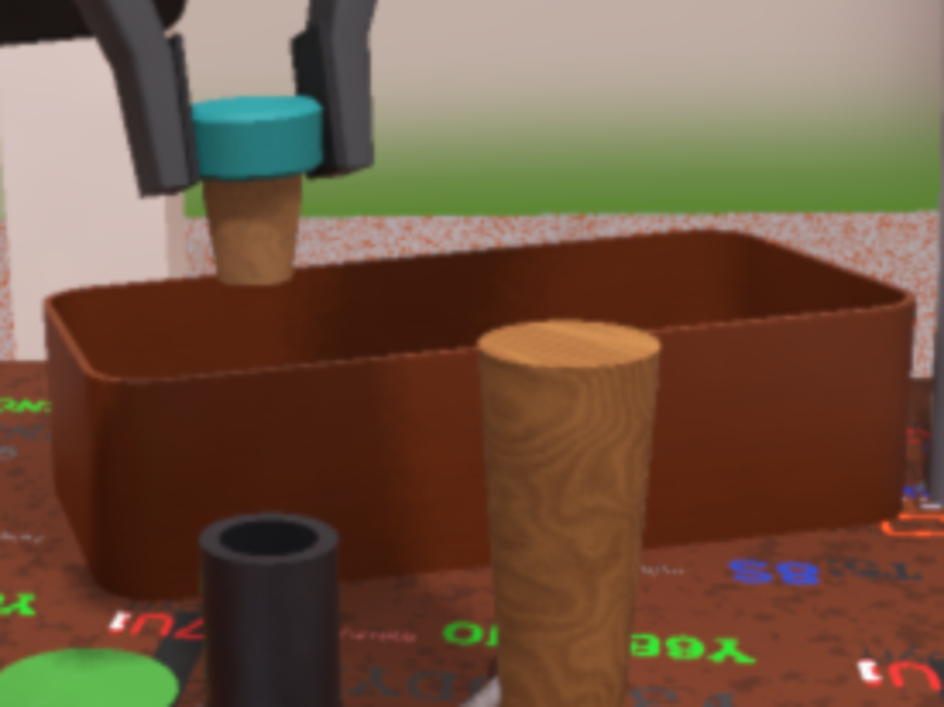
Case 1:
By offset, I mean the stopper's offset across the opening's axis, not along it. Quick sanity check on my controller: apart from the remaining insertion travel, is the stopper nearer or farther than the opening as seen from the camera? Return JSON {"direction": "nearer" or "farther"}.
{"direction": "farther"}
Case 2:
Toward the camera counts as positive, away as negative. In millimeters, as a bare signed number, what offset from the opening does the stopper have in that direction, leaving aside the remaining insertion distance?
-2.6
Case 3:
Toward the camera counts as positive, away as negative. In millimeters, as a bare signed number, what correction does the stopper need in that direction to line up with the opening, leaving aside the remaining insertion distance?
2.6
